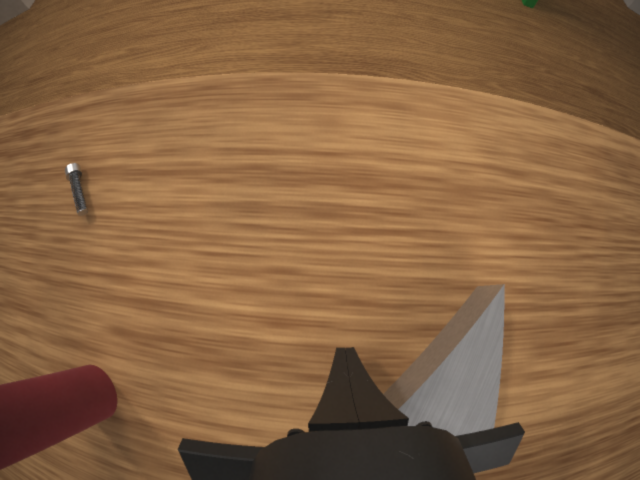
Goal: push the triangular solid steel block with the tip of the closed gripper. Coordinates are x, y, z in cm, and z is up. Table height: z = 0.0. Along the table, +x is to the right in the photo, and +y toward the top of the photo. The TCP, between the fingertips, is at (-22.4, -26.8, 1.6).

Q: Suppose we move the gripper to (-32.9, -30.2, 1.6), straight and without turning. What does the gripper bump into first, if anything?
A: The plastic cylinder

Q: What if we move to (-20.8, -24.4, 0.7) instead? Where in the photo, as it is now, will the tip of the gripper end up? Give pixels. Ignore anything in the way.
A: (376, 302)
